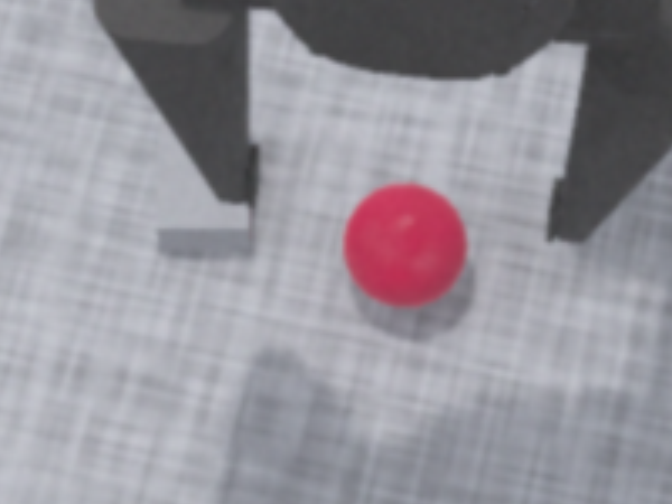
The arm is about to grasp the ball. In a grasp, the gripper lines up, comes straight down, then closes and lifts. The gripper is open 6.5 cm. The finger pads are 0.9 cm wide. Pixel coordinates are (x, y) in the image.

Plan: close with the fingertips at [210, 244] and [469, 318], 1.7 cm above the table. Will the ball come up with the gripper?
No
